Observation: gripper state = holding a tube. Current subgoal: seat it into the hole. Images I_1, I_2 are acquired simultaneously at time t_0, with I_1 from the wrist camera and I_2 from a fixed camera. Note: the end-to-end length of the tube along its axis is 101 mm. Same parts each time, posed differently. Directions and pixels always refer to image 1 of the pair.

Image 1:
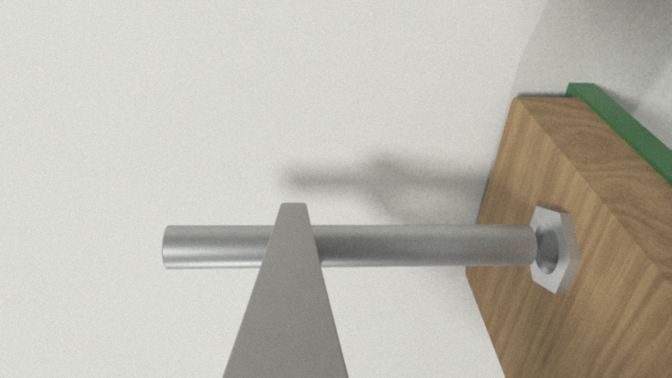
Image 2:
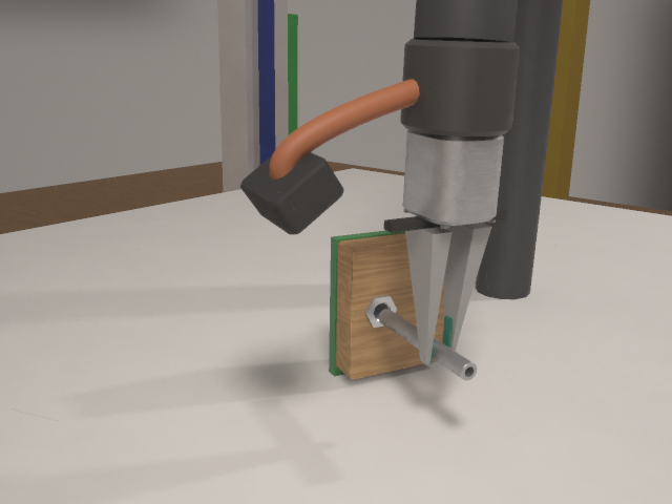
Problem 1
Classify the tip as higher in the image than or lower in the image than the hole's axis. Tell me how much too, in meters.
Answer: higher, 0.001 m
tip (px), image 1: [526, 244]
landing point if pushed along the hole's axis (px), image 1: [542, 244]

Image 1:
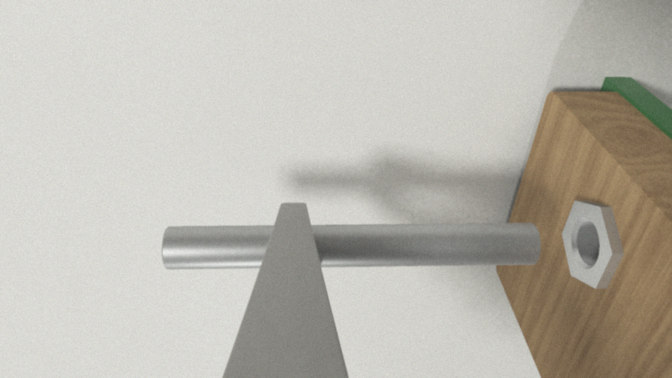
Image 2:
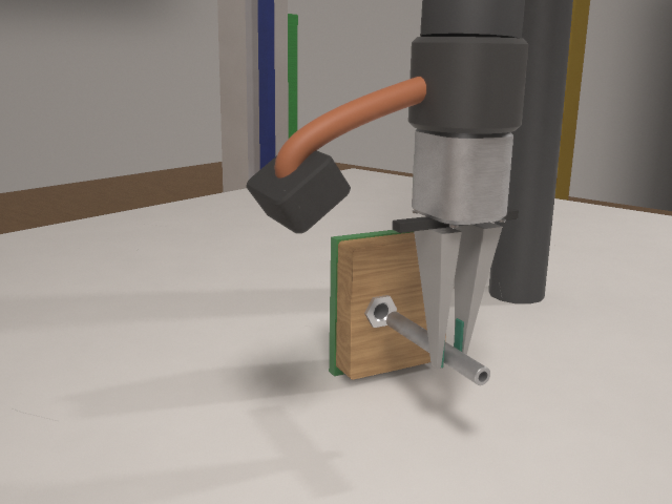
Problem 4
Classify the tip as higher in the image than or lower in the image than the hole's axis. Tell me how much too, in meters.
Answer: 0.000 m
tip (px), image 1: [531, 243]
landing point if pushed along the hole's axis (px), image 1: [584, 243]

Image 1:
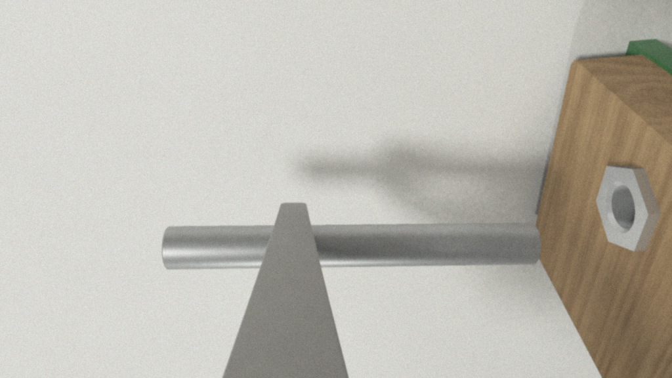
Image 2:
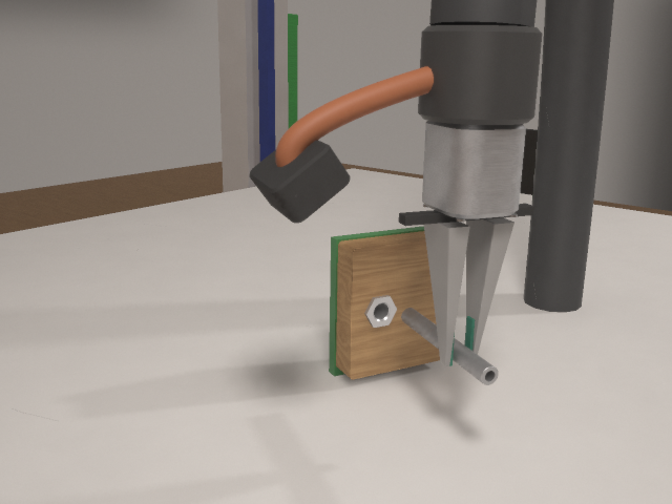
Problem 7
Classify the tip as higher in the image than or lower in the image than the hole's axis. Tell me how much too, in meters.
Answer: lower, 0.008 m
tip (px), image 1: [531, 243]
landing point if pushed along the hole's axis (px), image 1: [623, 236]

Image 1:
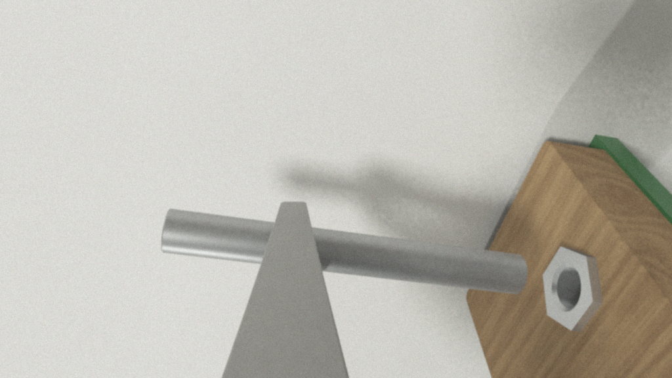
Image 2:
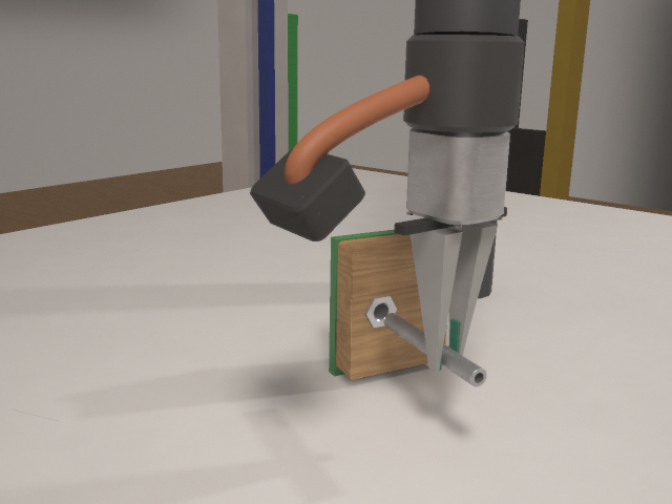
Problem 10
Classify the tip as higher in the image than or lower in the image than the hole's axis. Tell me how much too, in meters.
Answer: higher, 0.002 m
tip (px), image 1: [516, 274]
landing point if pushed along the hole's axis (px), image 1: [570, 280]

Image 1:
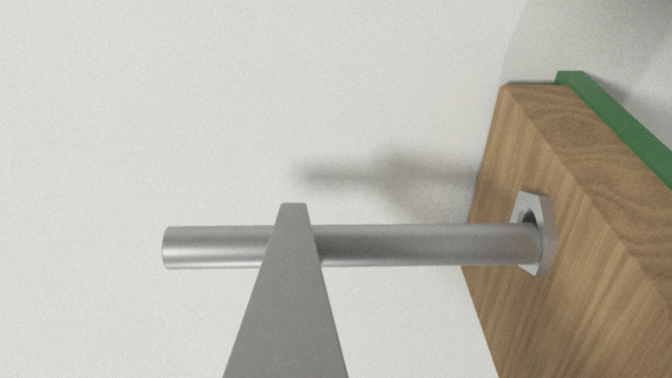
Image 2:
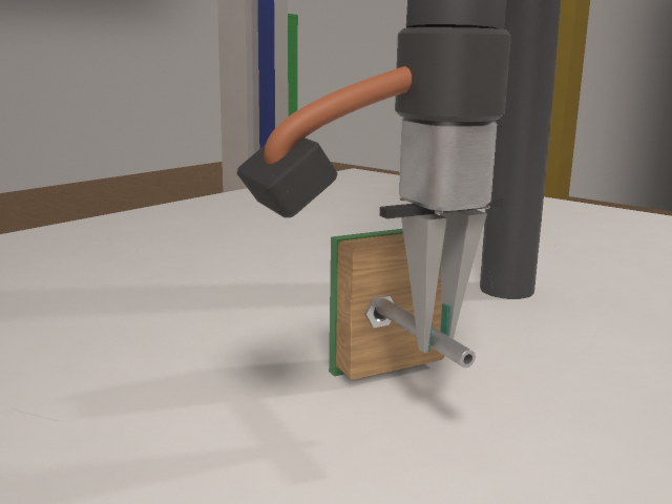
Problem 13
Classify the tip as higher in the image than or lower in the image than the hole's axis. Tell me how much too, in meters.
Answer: lower, 0.003 m
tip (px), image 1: [531, 243]
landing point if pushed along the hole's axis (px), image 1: [532, 243]
